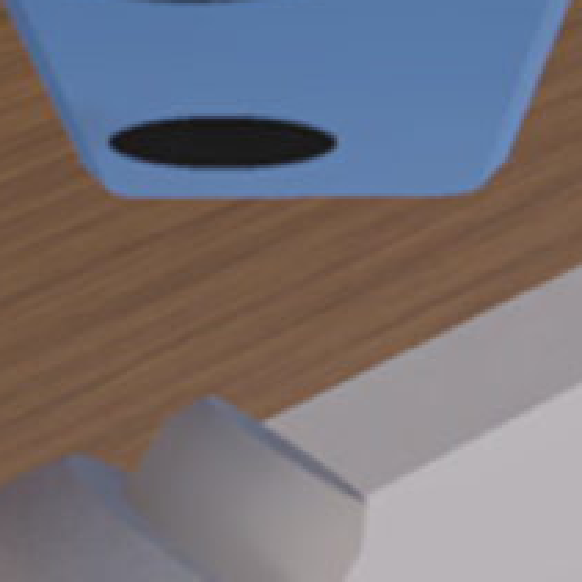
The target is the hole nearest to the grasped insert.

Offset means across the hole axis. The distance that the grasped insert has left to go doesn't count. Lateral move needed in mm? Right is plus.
-5.0 mm

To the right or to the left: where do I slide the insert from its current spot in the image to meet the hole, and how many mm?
To the left, 5.0 mm

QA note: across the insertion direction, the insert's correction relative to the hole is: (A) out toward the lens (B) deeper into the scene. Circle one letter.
B

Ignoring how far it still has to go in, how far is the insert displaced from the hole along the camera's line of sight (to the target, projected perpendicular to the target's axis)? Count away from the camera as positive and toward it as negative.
-9.9 mm

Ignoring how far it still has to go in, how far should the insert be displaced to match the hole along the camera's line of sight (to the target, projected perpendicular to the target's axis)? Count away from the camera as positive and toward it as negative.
+9.9 mm

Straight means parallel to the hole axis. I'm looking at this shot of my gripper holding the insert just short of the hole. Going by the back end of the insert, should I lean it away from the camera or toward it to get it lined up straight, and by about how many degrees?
Toward the camera, 11°

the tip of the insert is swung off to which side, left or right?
right
